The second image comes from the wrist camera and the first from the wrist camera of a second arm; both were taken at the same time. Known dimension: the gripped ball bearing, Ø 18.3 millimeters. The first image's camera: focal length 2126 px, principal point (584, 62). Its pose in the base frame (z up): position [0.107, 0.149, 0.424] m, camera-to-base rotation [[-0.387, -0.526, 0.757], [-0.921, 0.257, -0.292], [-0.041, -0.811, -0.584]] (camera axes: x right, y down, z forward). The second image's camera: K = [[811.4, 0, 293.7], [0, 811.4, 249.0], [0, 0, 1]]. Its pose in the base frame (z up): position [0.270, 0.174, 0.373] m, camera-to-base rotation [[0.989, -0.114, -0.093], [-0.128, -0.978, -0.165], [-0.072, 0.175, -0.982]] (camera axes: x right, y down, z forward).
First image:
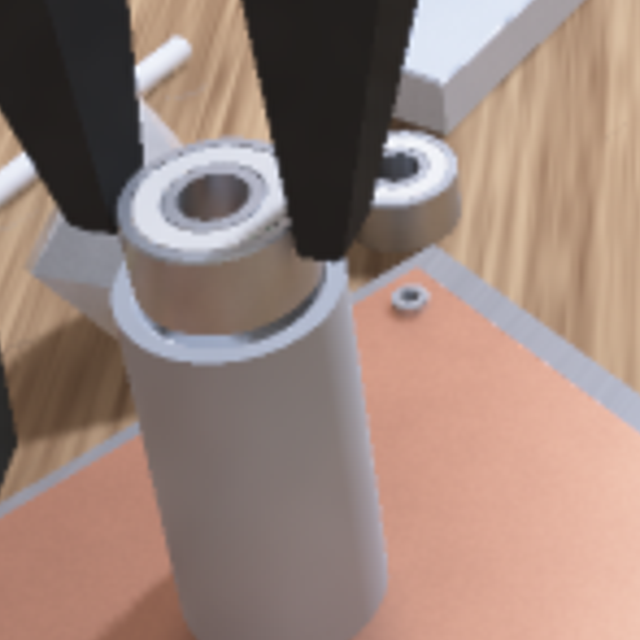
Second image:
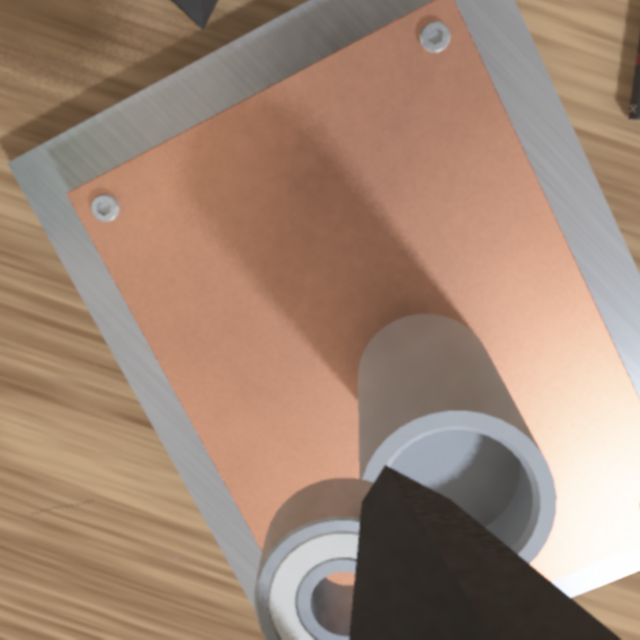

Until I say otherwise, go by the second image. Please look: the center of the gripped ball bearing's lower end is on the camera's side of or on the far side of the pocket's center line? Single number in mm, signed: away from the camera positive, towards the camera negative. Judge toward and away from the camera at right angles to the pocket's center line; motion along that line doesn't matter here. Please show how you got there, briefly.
The second image: leading end at (346, 556), pocket at (457, 503)
The first image: leading end at (228, 269), pocket at (229, 281)
Let g be the gap along the axis, d the offset away from the second image's camera, and s the offset to the right in the second image
s ≈ -13.5 mm
In the second image it looks 2.9 mm out along the axis: 0.47 g + 0.87 d + 0.12 s = 2.9
In the first image it looks 1.1 mm out along the axis: 0.76 g + 0.1 d + 0.64 s = 1.1
Solving: g = 13.1 mm, d = -1.9 mm
=> -1.9
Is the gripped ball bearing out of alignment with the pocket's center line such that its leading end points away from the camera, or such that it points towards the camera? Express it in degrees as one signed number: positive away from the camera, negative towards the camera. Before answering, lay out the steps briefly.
Leading end at (346, 556)
10 mm back along its center line: (345, 610)
If it were straight, that would be at (345, 611)
The difference has a component of 1.9 px towards the camera
At about 9.32 px/mm, that's 1.9 / 9.32 = 0.2 mm
Its back end leans asin(0.2 / 10) = 1° that way, so its leading end points away from the camera
=> +1
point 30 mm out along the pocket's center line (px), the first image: (186, 47)
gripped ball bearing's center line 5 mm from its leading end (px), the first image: (220, 229)
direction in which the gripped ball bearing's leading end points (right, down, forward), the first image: [0.06, 0.80, 0.59]
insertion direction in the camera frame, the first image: [0.04, 0.81, 0.58]
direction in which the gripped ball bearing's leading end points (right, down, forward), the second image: [0.08, -0.16, 0.98]
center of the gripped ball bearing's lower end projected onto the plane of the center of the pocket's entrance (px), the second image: (347, 499)
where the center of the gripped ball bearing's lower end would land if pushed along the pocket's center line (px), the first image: (246, 369)
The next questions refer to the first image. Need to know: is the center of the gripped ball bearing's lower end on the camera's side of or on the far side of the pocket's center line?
camera's side
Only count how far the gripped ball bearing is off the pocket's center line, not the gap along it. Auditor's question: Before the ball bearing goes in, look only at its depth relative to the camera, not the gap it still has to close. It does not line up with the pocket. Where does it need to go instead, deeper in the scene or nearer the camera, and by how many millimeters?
Deeper in the scene, 13.7 mm
